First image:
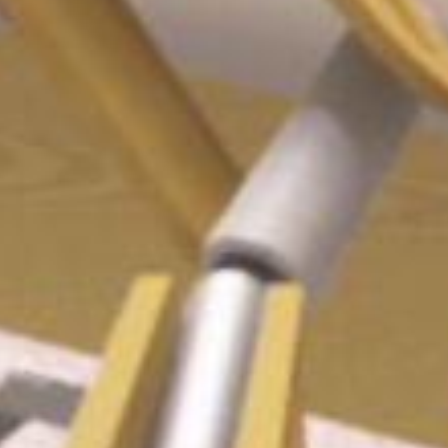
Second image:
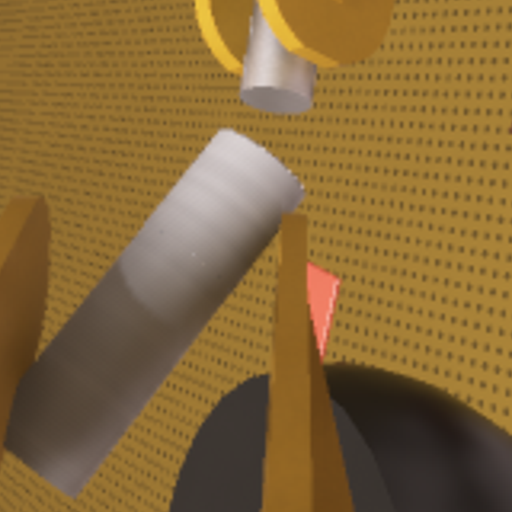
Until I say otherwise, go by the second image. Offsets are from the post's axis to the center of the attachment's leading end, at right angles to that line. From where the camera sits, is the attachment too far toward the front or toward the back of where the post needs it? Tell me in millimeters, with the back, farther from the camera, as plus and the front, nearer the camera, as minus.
+2 mm
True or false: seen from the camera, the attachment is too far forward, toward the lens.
False
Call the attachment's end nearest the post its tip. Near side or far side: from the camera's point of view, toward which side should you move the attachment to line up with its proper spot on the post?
Near side
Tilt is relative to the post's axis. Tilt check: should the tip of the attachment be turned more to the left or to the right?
left
